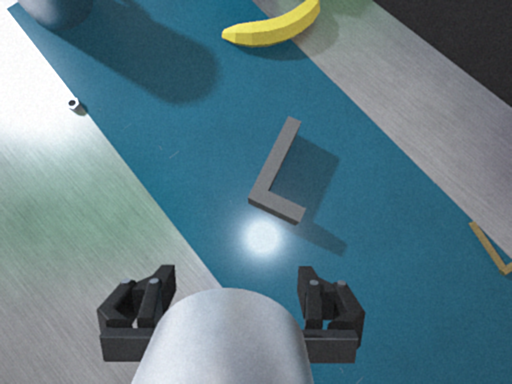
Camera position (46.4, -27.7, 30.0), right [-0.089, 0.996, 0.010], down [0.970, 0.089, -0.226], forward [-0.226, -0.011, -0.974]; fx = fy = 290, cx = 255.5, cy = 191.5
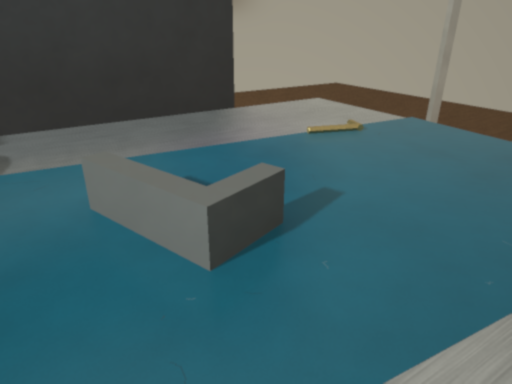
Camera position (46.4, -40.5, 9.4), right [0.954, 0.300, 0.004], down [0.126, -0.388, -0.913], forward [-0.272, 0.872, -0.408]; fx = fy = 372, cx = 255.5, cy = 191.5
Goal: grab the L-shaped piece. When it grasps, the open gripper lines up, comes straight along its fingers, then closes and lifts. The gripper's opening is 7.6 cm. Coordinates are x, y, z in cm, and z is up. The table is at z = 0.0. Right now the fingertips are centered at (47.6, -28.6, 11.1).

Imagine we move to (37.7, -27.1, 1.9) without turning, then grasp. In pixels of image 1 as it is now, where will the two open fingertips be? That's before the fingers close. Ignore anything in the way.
(228, 171) and (303, 172)

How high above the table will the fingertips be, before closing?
1.9 cm

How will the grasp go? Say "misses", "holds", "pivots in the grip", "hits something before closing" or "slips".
holds

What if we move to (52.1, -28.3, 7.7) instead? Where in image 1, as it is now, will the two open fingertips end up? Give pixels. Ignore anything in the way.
(182, 340) and (290, 341)

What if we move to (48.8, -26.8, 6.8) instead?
(211, 292) and (311, 293)

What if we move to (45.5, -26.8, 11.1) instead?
(208, 245) and (326, 246)

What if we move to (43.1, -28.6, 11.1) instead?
(186, 206) and (301, 207)

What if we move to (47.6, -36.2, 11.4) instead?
(52, 266) and (175, 268)

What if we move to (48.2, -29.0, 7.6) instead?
(181, 282) and (284, 283)

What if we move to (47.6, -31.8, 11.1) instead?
(124, 273) and (246, 274)

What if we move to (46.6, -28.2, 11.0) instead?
(184, 261) and (304, 262)
